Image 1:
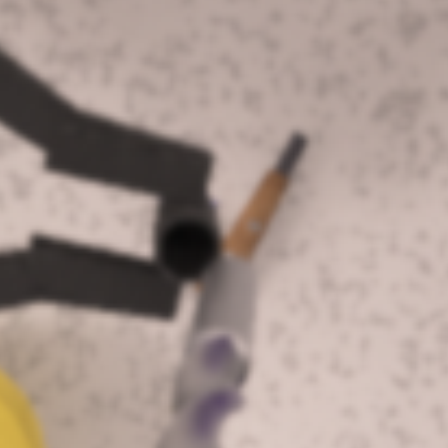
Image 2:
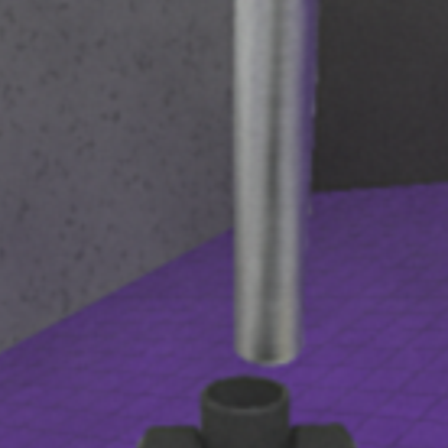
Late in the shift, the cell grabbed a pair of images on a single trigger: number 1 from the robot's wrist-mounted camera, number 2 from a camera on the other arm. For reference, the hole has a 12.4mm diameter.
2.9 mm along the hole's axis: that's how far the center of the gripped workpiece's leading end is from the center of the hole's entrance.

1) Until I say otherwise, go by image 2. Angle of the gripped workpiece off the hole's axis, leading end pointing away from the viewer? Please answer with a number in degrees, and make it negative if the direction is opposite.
5

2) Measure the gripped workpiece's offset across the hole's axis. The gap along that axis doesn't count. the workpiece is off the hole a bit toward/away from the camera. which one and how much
away, 10.1 mm

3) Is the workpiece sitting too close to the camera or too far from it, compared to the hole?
Too far

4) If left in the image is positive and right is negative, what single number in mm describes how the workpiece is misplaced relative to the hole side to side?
-3.8 mm

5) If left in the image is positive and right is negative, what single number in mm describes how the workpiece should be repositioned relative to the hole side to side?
+3.8 mm

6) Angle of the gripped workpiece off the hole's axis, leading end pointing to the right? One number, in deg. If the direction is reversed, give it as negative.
-1
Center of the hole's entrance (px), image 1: [188, 249]
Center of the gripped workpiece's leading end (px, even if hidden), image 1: [230, 282]
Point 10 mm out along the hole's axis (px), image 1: [188, 260]
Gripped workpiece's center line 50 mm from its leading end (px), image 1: [217, 352]
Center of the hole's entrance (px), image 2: [245, 392]
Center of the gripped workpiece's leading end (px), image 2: [267, 352]
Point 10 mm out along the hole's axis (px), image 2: [244, 334]
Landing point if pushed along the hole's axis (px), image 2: [267, 368]
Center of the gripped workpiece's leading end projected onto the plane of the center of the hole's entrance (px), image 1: [230, 279]
